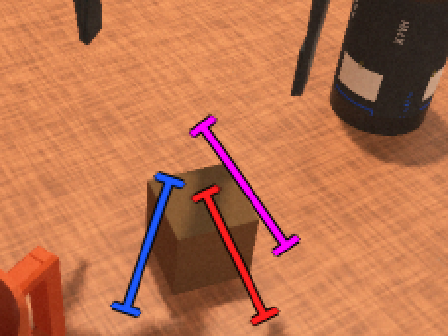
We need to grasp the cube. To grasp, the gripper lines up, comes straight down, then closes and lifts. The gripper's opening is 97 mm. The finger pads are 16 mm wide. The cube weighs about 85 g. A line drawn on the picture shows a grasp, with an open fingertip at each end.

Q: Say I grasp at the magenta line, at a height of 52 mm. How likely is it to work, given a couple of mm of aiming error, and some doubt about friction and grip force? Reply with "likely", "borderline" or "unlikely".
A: unlikely
